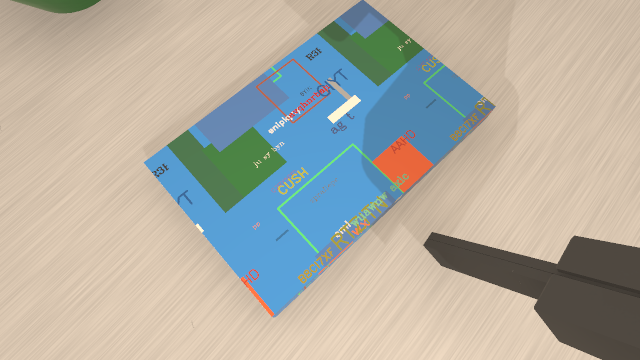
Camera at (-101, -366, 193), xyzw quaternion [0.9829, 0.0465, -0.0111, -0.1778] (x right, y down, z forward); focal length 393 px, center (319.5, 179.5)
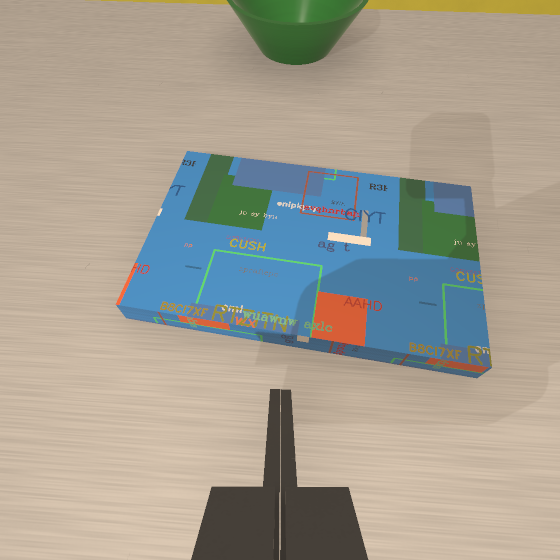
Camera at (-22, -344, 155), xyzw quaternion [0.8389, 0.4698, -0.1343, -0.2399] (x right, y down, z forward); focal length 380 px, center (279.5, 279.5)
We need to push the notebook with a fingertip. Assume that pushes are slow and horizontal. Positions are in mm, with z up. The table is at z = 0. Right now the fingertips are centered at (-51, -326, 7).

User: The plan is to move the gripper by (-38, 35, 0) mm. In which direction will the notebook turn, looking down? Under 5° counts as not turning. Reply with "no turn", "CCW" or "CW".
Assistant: no turn
